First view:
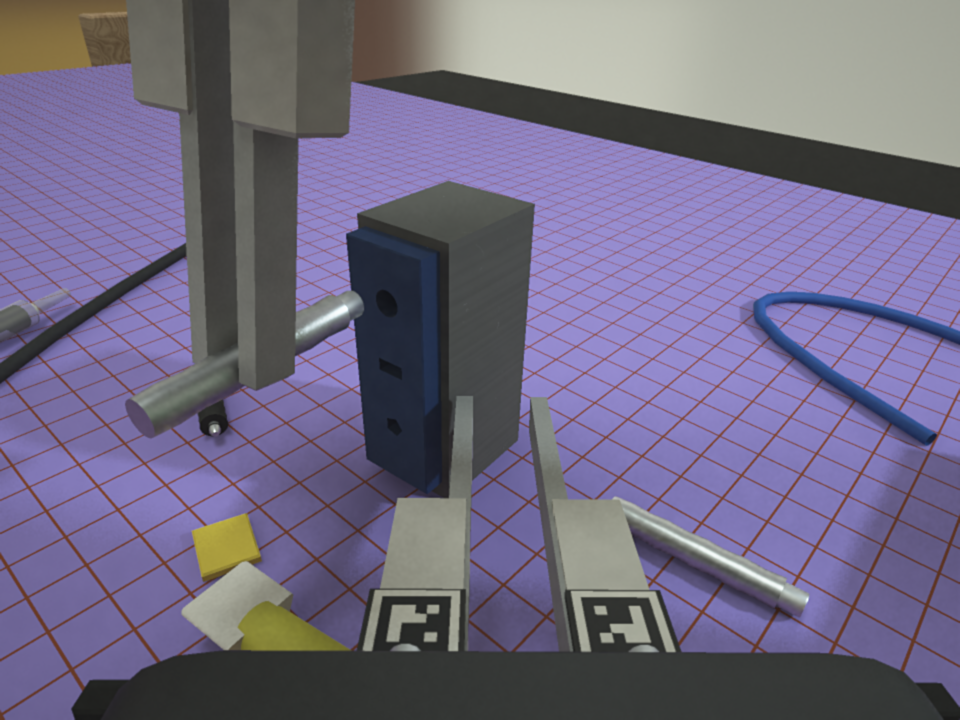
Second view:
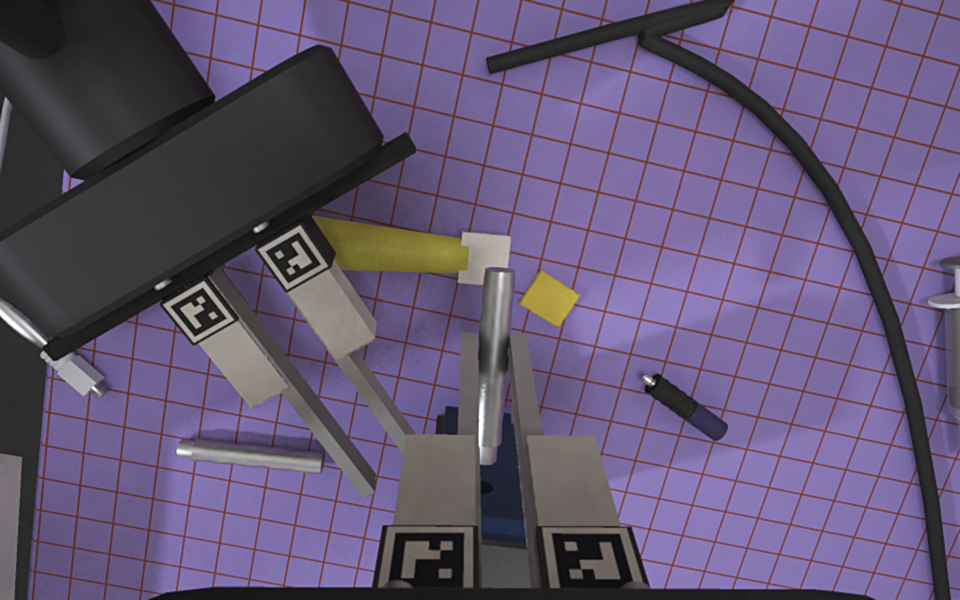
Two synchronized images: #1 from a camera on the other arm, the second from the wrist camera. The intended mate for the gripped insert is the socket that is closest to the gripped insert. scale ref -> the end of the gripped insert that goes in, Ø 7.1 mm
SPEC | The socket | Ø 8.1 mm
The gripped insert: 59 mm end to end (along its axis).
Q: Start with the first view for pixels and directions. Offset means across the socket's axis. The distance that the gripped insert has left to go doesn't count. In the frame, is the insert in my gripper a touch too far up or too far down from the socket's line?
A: up
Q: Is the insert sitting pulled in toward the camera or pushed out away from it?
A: Pulled in toward the camera, 3.5 mm.
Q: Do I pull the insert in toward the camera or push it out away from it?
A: Push it out away from the camera, 3.5 mm.
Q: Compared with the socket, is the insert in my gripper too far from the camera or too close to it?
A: It's too close to the camera.
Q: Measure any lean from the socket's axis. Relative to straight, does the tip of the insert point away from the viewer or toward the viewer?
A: away
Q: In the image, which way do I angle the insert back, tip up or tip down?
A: Tip down
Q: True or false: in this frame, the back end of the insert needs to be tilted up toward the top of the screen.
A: True
